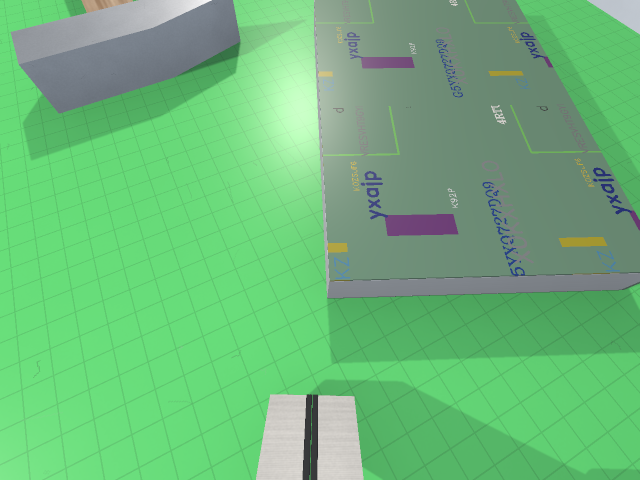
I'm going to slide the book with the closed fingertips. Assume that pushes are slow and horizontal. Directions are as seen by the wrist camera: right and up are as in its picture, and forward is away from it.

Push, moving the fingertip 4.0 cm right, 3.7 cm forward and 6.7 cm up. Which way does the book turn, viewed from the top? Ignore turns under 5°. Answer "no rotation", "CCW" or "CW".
no rotation
